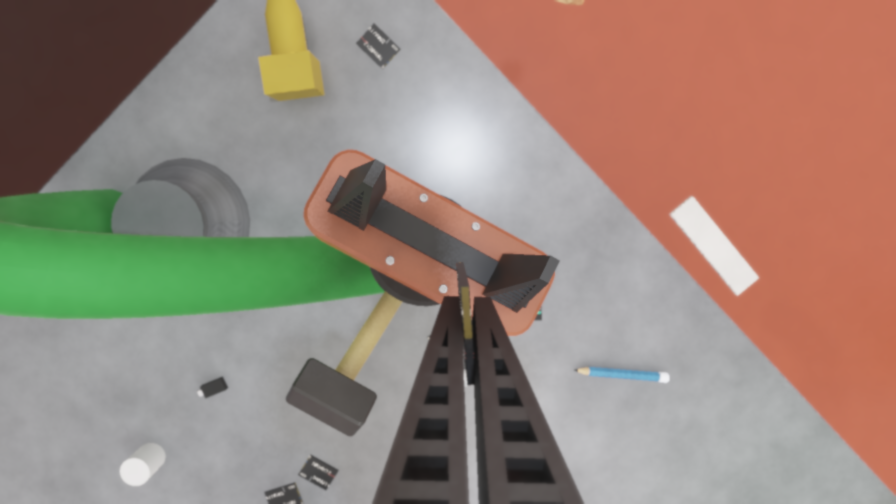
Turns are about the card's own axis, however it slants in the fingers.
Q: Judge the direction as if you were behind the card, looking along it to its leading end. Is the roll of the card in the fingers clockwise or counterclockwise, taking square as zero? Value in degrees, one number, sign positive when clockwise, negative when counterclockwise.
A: -6

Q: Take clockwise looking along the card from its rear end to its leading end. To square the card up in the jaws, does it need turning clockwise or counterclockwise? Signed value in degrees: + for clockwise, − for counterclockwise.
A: 6
